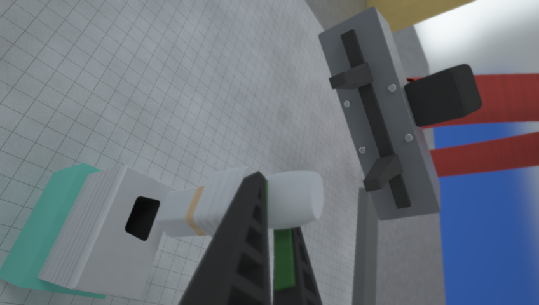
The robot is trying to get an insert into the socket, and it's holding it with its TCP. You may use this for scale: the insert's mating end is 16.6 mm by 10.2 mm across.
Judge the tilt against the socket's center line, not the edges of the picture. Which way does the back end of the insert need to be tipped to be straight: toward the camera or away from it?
The back end needs to be tipped toward the camera.
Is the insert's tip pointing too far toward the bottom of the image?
Yes
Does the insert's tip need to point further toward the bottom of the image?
No
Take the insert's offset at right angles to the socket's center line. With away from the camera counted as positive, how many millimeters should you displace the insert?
-4.9 mm
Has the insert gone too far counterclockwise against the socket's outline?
No
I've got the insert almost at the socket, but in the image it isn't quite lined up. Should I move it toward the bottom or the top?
bottom
